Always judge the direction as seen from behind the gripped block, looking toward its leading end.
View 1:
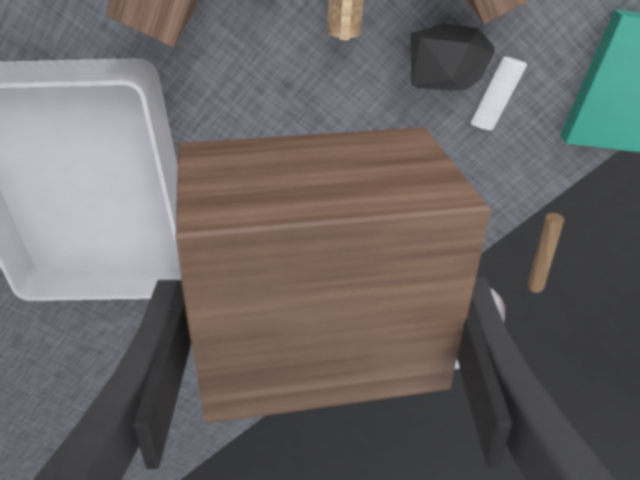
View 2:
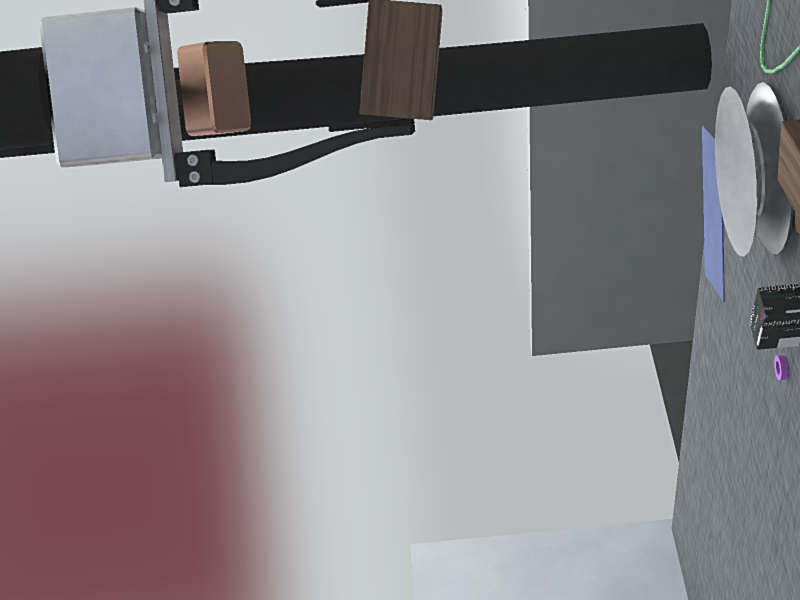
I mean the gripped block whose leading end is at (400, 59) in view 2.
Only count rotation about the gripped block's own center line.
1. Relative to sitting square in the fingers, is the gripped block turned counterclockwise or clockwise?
Counterclockwise

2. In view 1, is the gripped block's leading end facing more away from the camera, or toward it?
Away

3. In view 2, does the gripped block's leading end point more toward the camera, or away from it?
Toward

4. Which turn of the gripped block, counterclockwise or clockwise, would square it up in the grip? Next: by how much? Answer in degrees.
11° clockwise
